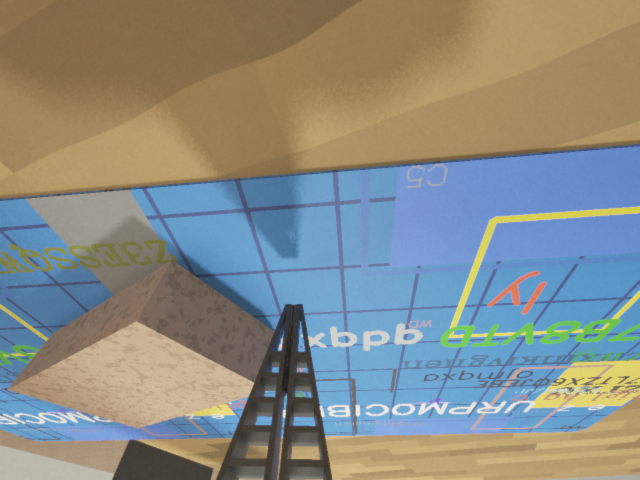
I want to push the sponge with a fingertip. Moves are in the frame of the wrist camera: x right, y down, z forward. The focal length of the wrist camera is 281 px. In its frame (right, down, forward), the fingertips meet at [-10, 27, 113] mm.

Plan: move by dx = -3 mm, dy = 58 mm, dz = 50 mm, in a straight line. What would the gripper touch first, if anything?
Nothing
